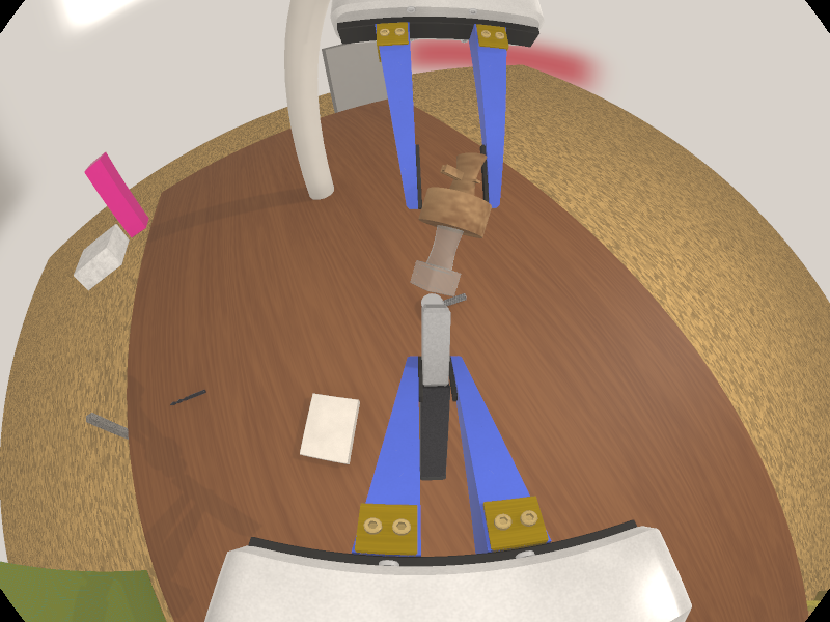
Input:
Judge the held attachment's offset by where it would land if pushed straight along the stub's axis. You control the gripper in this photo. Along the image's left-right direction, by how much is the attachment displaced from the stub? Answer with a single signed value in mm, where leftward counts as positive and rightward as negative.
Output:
+2.1 mm
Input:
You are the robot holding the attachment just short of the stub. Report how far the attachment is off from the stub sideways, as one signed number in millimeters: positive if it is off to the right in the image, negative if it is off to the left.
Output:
-2.1 mm
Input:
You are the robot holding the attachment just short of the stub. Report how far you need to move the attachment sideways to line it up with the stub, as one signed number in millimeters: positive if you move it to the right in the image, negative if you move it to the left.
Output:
+2.1 mm
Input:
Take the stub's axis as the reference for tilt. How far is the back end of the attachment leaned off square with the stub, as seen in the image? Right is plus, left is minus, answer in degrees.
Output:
16°
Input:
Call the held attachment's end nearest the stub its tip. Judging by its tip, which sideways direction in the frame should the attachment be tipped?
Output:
Right
